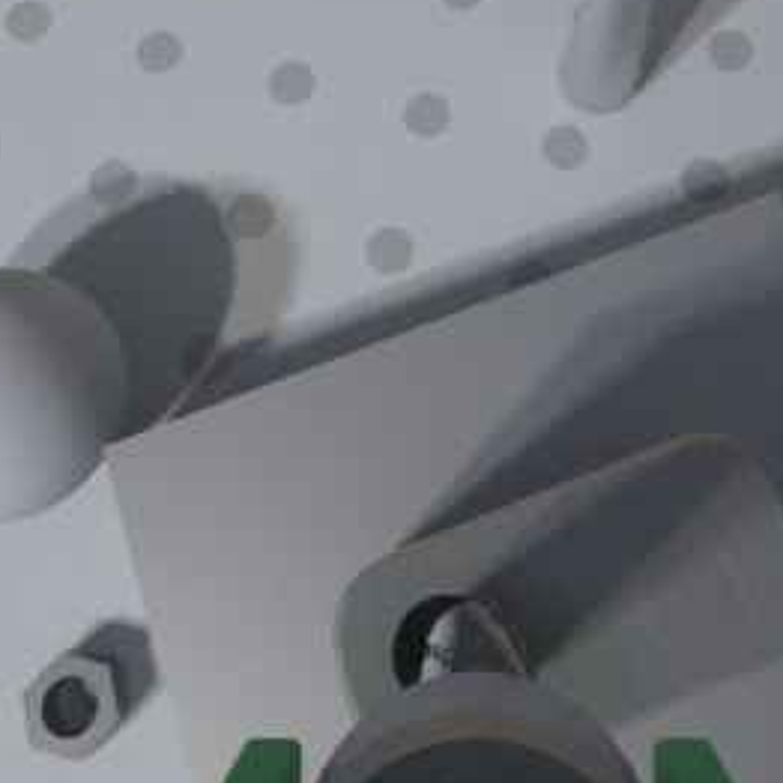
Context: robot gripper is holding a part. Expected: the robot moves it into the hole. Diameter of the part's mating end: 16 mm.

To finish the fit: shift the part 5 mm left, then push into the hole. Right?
No. Swing the part's tail end 5 degrees up in the image, pivoting on its tip. Then make that move, and push it straight in.
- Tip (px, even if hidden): [477, 654]
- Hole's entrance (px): [446, 653]
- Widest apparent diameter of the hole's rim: 120 px
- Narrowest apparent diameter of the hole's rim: 109 px
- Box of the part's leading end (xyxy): [430, 603, 525, 705]
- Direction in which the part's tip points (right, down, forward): [0.00, 0.25, 0.97]
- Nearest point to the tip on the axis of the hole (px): [446, 654]
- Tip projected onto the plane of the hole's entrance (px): [477, 652]
